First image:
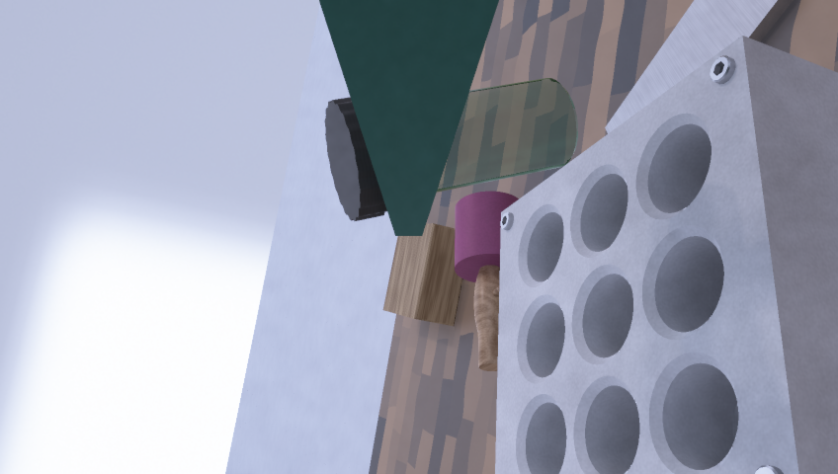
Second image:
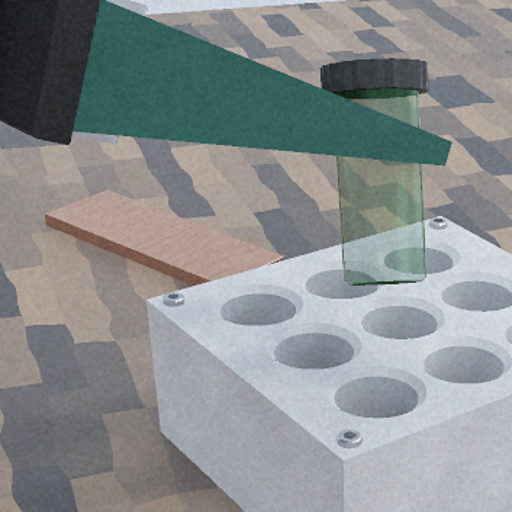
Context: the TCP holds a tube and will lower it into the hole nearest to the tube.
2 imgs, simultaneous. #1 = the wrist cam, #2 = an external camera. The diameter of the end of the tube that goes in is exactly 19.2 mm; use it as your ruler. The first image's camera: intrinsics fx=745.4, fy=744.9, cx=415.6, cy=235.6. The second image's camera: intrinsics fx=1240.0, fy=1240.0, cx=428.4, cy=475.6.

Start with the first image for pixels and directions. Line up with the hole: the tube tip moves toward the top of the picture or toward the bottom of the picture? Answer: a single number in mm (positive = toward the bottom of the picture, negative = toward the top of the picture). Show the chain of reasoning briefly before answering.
Tip at (556,122), hole at (671,166)
Gap along the axis ≈ 30.2 mm
Pushed straight in, it lands at (669,157)
Its miss has a component of 8.7 px toward the top of the picture
Scale that way ≈ 4.49 px/mm
Offset = 8.7 / 4.49 = 1.9 mm
Answer: 1.9
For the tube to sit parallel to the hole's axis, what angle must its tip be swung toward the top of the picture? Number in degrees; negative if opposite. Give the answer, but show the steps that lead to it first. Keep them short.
Tip at (556,122)
30 mm back along its center line: (426,146)
If it were straight, that would be at (428,83)
The difference has a component of 60.7 px toward the bottom of the picture
At about 5.03 px/mm, that's 60.7 / 5.03 = 12.1 mm
Its tail end leans asin(12.1 / 30) = 24° that way, so its tip points toward the top of the picture
Answer: -24
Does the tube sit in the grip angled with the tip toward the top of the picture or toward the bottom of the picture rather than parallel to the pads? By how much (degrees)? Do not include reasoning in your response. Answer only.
18° up
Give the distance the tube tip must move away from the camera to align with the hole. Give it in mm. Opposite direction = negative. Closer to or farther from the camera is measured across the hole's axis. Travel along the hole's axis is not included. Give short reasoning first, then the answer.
The first image: tip at (556,122), hole at (671,166)
The second image: tip at (385,282), hole at (376,391)
Let g be the gap along the axis, d the offset away from the first image's camera, and s the offset downward in the first image
s ≈ -1.9 mm
In the first image it looks 25.3 mm out along the axis: 0.8 g + 0.6 d = 25.3
In the second image it looks 1.8 mm across the axis (right is positive): 1.0 d = 1.8
Solving: g = 30.3 mm, d = 1.8 mm
Answer: -1.8
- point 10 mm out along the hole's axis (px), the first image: (635,155)
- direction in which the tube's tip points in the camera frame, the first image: [0.93, -0.21, 0.29]
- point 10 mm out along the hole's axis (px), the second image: (376,355)
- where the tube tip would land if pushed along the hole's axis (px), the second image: (383,395)
